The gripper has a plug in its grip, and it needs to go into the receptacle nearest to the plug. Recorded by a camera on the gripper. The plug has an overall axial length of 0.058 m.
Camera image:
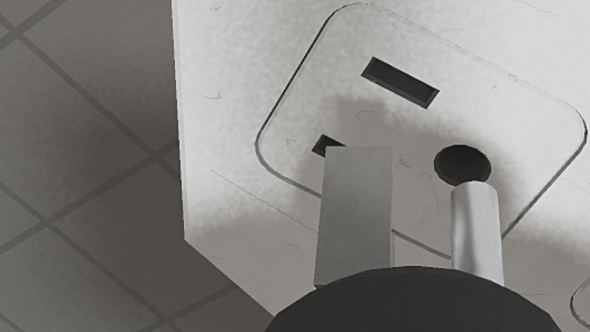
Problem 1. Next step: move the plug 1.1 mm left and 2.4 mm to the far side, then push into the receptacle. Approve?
No. Swing the plug's back end 9 degrees left and 3 degrees to the near side, pivoting on its tip. Turn it 28 degrees clockwise, as seen from its back end. Then make that move, and guide it straight in.
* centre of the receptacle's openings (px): (415,142)
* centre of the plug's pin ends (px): (414,193)
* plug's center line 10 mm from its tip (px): (413,276)
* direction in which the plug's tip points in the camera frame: [0.00, -0.64, 0.77]
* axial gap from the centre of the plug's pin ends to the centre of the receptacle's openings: 10.0 mm
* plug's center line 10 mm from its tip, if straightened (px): (397,269)
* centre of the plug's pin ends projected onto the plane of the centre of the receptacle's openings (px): (428,128)
